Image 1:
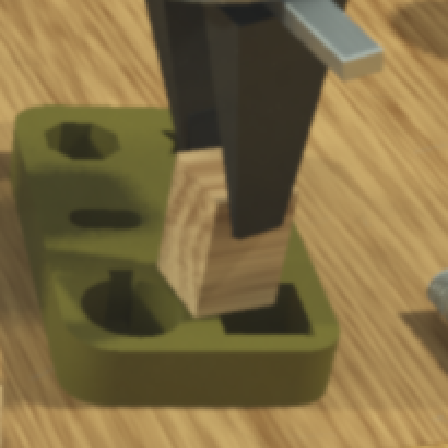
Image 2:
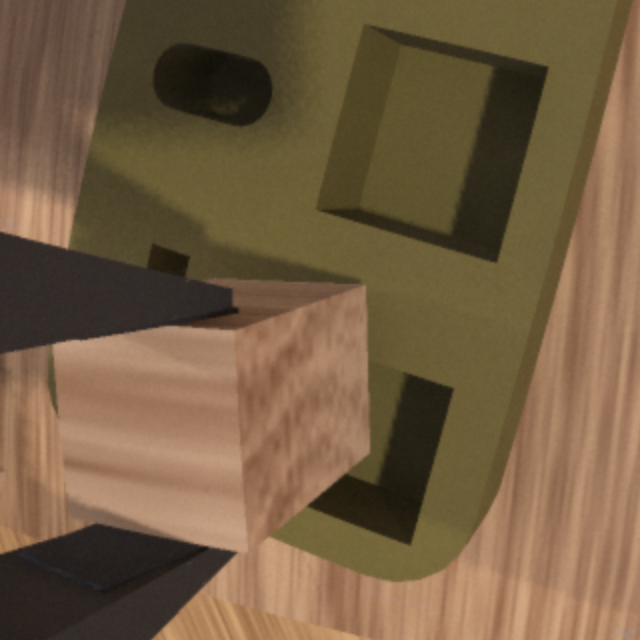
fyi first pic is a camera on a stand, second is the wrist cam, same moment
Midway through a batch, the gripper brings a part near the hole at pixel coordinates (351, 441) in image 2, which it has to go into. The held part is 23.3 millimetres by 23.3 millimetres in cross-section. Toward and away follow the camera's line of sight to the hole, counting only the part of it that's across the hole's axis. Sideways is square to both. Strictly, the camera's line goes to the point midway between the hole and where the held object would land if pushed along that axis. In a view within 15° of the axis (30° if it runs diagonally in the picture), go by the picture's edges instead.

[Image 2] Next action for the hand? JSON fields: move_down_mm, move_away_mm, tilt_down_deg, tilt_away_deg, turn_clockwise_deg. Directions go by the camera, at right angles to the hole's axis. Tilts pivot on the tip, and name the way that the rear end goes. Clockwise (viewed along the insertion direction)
{"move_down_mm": 13.5, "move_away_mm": -2.0, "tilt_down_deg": -2, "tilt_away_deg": -2, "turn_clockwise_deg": 15}

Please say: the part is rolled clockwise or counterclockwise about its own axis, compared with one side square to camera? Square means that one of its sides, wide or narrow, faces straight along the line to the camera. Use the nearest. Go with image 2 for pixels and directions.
clockwise
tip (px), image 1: (215, 285)
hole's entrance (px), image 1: (260, 308)
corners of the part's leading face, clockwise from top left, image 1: (157, 266), (234, 253), (274, 304), (194, 317)
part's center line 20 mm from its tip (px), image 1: (227, 223)
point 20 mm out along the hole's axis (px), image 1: (273, 245)
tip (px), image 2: (289, 364)
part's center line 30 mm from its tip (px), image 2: (174, 418)
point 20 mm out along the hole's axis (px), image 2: (291, 481)
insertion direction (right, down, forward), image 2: [0.24, 0.02, 0.97]
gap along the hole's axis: 1.8 mm
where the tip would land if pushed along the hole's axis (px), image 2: (294, 362)
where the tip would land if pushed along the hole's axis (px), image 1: (214, 290)
